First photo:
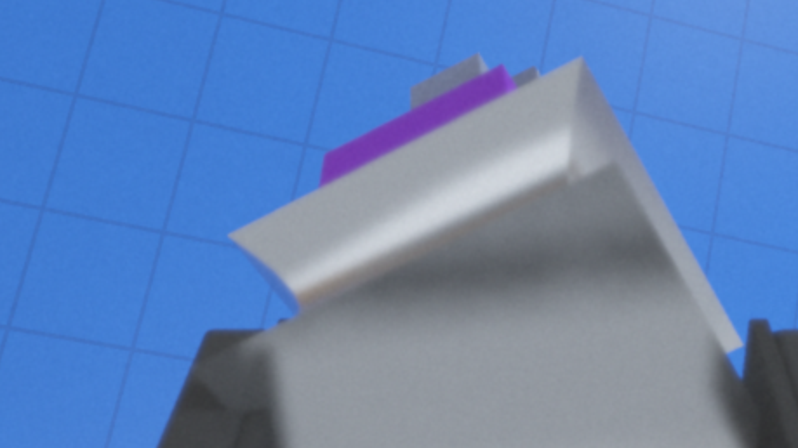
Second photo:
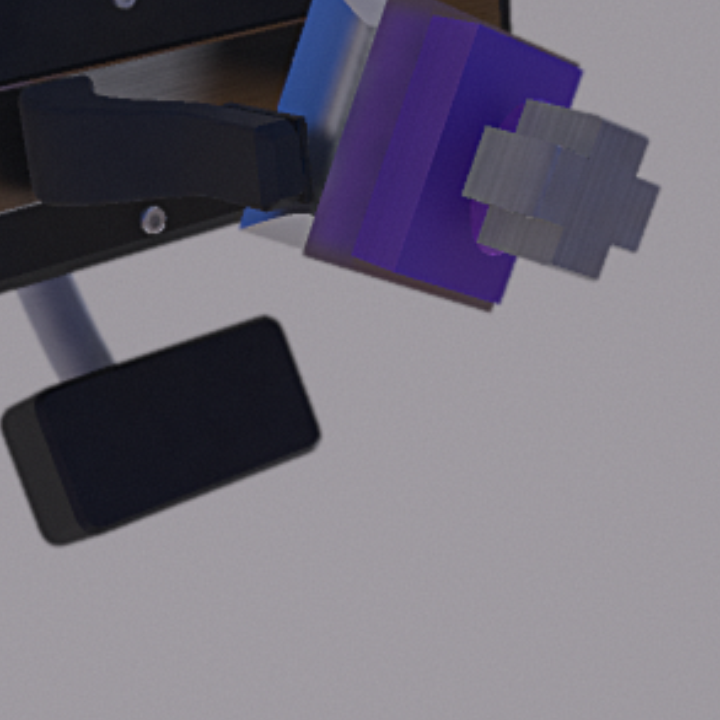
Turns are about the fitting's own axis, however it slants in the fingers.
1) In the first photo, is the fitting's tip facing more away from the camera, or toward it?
Away
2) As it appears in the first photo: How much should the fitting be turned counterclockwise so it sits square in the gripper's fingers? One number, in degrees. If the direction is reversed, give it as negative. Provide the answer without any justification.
-27.5
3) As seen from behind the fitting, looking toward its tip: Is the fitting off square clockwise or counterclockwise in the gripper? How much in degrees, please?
Counterclockwise, 27.5°
